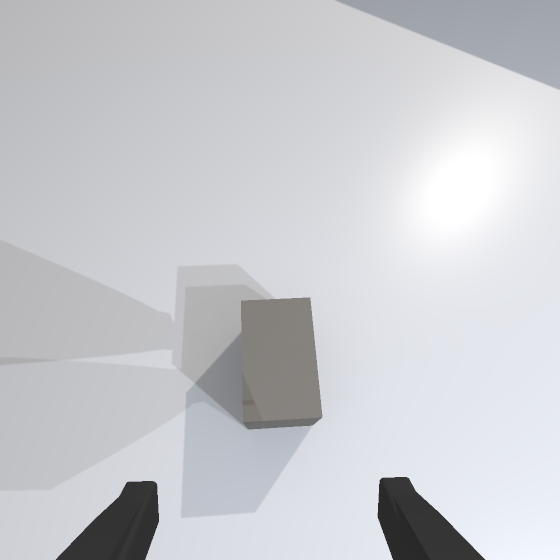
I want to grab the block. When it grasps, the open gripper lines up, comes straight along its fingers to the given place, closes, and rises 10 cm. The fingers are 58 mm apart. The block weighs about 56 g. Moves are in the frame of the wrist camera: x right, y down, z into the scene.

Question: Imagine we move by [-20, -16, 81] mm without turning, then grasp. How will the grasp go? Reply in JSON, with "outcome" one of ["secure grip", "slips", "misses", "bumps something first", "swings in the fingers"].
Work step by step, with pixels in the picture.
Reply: Open fingertips: [170, 368] and [292, 367]
Their height above the table: 16 mm
Way in: a finger hits the block at [300, 411].
Answer: {"outcome": "bumps something first"}
